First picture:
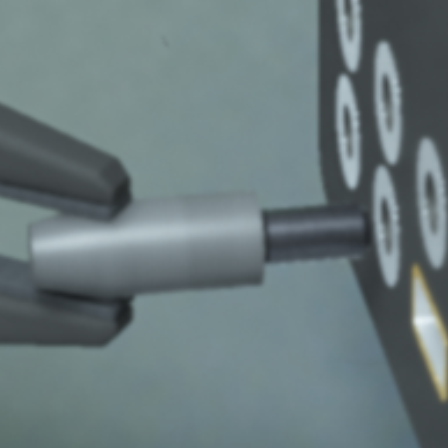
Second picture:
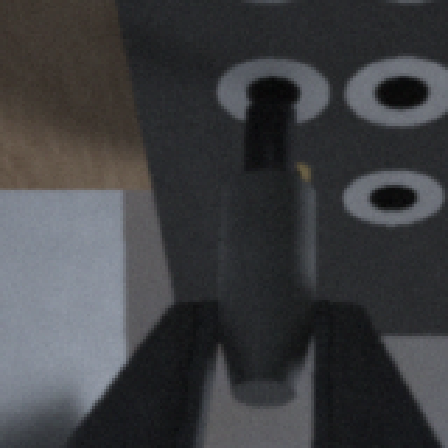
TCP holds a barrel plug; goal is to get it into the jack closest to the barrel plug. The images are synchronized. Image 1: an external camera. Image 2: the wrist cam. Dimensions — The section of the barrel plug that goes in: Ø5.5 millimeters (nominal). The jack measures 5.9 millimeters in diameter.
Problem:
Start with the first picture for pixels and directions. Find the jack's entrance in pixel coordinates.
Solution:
(386, 225)

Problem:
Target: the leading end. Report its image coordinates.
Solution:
(367, 229)

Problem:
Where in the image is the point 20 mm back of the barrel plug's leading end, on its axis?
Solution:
(165, 244)

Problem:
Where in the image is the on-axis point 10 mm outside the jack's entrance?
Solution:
(286, 233)

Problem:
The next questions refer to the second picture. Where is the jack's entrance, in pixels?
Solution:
(273, 93)

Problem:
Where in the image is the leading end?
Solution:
(271, 107)

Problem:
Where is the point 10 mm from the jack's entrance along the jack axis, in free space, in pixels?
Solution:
(271, 172)

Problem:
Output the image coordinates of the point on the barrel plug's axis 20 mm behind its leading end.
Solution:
(267, 272)

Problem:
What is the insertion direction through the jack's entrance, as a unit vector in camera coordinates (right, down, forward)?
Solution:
[0.02, -0.89, 0.46]

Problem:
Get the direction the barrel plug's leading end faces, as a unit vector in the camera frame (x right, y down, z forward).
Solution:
[0.02, -0.89, 0.46]

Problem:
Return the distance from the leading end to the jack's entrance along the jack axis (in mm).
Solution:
1.9

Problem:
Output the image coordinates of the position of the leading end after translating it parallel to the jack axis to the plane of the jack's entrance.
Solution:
(271, 93)

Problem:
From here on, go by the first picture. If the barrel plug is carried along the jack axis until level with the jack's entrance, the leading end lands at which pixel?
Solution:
(386, 227)
